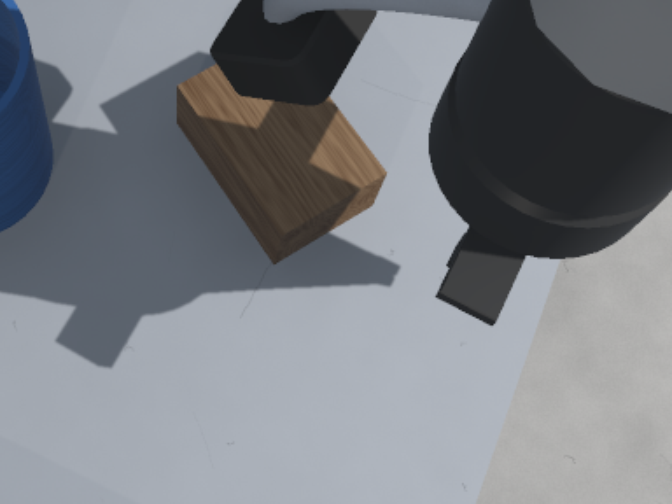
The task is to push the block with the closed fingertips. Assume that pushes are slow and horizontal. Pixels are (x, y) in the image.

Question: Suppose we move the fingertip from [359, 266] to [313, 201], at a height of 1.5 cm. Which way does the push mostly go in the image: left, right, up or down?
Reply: up

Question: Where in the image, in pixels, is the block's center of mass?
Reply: [276, 146]

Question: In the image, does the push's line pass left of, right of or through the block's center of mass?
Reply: Through it

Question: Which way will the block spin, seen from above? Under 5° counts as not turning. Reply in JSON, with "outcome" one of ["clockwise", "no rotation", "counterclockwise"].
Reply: {"outcome": "no rotation"}
